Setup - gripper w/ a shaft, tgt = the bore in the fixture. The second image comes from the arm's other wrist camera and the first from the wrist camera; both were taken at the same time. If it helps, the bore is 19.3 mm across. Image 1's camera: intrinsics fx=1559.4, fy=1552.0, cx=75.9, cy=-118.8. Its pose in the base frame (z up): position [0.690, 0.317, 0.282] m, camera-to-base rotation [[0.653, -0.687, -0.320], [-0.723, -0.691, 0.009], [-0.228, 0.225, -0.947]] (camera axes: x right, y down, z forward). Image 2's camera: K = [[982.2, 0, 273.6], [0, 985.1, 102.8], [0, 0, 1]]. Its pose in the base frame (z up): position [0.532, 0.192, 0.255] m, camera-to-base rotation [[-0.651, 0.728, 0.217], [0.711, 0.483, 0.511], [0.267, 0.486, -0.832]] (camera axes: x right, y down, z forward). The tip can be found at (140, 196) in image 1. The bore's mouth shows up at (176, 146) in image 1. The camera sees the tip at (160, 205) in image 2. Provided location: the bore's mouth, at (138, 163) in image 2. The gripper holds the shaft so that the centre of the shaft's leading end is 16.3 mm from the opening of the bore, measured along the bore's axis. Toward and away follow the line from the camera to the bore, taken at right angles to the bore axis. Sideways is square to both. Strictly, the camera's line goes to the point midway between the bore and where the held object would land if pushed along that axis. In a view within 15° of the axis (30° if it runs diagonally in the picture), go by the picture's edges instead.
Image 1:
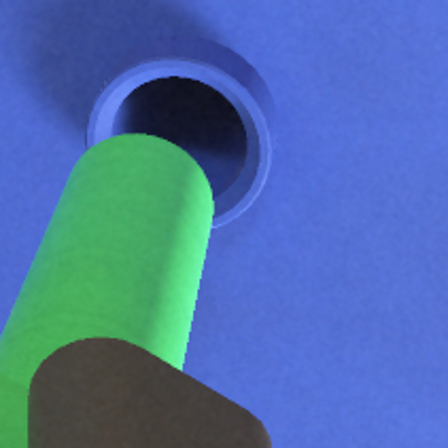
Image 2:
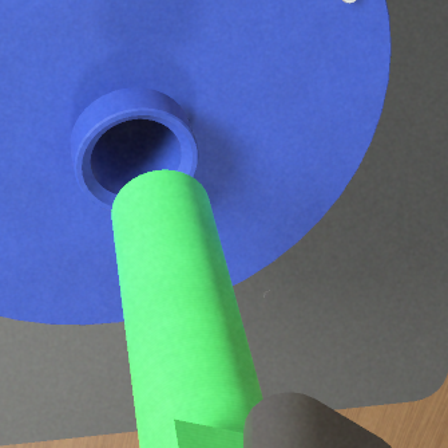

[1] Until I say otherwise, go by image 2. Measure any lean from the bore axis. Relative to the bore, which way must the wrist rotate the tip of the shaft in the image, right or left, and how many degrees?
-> Left, 3 degrees
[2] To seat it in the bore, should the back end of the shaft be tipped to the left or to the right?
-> right
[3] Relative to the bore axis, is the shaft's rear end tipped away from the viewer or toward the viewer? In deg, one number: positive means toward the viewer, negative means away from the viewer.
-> 1
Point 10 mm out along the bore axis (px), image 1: (163, 175)
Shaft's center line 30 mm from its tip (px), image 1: (105, 310)
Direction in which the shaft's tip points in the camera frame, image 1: [0.17, -0.23, 0.96]
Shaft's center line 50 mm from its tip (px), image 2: (197, 394)
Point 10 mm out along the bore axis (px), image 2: (145, 190)
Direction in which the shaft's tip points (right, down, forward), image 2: [-0.21, -0.49, 0.85]
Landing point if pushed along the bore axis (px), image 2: (146, 160)
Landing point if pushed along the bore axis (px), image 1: (162, 148)
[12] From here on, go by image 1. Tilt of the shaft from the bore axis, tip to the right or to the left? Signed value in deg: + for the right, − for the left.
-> -3
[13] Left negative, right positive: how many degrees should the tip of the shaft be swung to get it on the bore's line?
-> 3°
